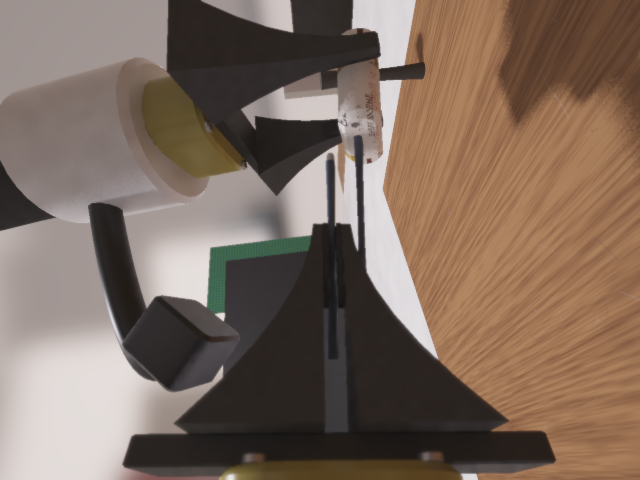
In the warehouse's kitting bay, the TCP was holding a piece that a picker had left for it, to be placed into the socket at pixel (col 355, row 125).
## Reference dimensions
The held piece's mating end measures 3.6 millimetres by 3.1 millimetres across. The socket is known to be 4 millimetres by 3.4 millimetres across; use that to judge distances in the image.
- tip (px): [330, 153]
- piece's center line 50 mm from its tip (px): [332, 283]
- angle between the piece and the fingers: 29°
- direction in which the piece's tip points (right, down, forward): [-0.01, -0.98, 0.20]
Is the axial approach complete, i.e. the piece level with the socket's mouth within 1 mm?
no
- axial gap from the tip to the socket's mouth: 11.0 mm
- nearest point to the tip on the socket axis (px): [356, 150]
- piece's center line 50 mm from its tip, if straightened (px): [331, 282]
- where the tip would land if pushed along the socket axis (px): [330, 128]
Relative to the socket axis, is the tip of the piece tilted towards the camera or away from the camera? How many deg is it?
towards, 3°
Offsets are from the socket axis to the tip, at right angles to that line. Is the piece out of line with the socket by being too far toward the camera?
No
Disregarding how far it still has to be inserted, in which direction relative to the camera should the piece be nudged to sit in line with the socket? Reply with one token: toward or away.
toward
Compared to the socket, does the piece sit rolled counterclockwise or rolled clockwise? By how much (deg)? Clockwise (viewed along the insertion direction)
Unclear from this view: probably between 43° clockwise and 1° clockwise. A closer look or another angle would help.
